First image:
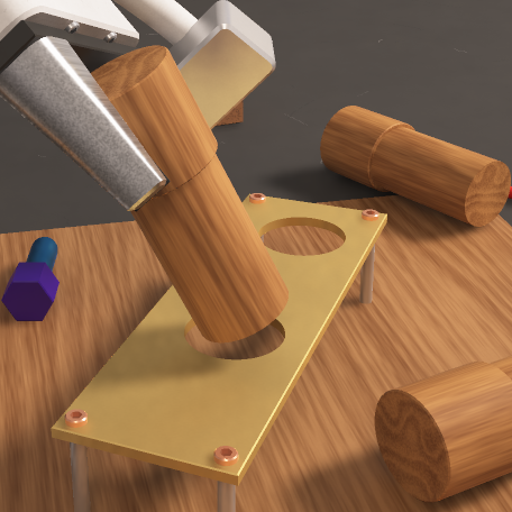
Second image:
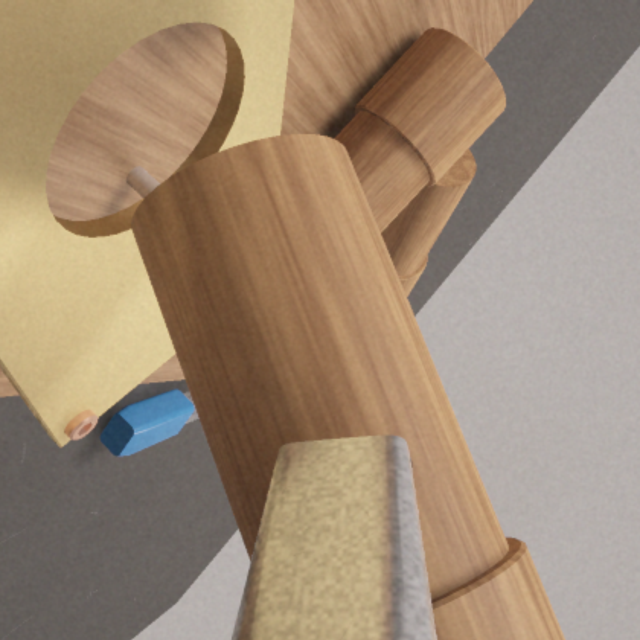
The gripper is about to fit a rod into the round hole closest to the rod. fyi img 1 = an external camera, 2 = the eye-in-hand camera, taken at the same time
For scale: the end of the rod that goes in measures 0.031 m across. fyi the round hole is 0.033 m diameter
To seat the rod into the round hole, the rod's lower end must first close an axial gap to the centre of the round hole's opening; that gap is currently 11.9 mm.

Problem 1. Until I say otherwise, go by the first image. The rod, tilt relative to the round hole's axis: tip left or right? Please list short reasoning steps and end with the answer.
Tip at [243, 310]
50 mm back along its center line: [173, 183]
If it were straight, that would be at [244, 165]
The difference has a component of 71.2 px left
At about 3.34 px/mm, that's 71.2 / 3.34 = 21.3 mm
Its rear end leans asin(21.3 / 50) = 25° that way, so its tip points right
So: right

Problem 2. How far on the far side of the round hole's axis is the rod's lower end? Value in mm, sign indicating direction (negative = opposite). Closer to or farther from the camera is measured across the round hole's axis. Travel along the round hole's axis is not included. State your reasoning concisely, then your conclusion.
The first image: tip at [243, 310], round hole at [234, 332]
The second image: tip at [242, 197], round hole at [153, 138]
Let g be the gap along the axis, d the offset away from the first image's camera, and s the offset to the right in the first image
s ≈ 3.0 mm
In the first image it looks 6.9 mm out along the axis: 0.85 g + 0.52 d = 6.9
In the second image it looks 13.5 mm out along the axis: 0.85 g - 0.52 d + 0.06 s = 13.5
Solving: g = 11.9 mm, d = -6.2 mm
So: -6.2

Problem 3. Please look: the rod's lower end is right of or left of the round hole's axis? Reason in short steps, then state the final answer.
Tip at [243, 310], round hole at [234, 332]
Gap along the axis ≈ 11.9 mm
Pushed straight in, it lands at [243, 342]
Its miss has a component of 9.2 px right
Scale that way ≈ 3.1 px/mm
Offset = 9.2 / 3.1 = 3.0 mm
So: right
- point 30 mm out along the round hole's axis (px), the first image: [234, 250]
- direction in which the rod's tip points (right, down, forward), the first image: [0.47, 0.81, 0.36]
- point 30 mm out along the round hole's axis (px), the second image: [317, 288]
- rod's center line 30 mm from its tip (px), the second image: [321, 402]
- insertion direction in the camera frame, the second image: [-0.72, -0.67, 0.18]
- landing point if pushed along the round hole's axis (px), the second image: [183, 143]

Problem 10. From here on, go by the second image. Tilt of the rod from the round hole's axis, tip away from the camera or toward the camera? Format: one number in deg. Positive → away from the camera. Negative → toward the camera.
0

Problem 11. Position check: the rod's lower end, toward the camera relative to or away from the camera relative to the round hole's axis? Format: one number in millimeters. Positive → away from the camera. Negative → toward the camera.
6.5

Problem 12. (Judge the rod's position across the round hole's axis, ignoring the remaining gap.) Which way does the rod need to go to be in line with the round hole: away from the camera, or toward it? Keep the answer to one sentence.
It needs to go toward the camera.
